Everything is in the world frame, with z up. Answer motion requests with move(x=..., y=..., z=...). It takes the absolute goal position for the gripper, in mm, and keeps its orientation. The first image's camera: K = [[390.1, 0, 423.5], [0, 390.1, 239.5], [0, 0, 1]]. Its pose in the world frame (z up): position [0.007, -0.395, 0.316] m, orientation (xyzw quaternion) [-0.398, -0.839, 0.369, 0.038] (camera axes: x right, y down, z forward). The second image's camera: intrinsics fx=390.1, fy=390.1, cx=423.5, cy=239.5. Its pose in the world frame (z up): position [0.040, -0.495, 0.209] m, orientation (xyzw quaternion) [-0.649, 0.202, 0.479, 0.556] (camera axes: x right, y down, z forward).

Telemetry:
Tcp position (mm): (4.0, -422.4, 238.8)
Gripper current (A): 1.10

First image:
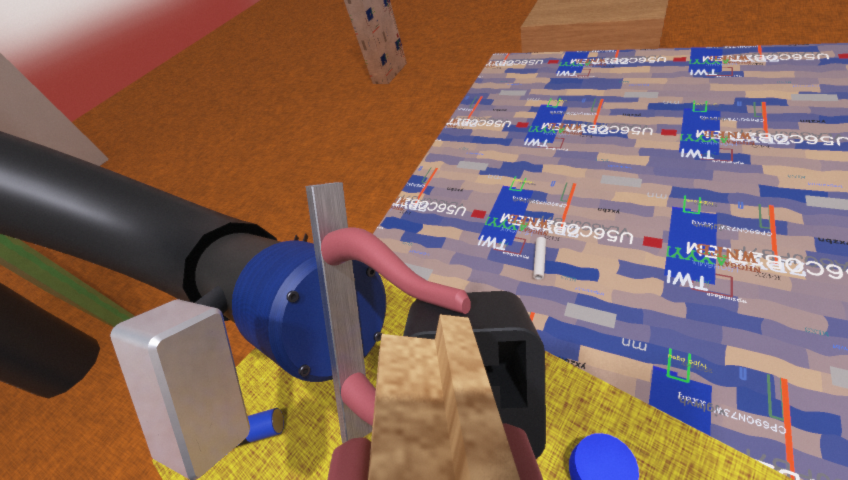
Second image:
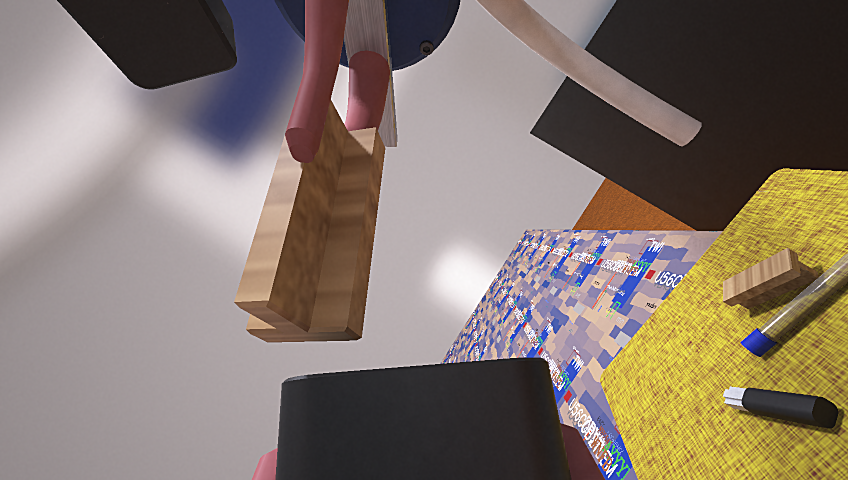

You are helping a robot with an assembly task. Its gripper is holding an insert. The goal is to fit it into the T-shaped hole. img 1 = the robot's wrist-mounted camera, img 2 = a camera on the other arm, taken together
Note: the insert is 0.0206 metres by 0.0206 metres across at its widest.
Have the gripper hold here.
move(x=4.0, y=-422.4, z=238.8)
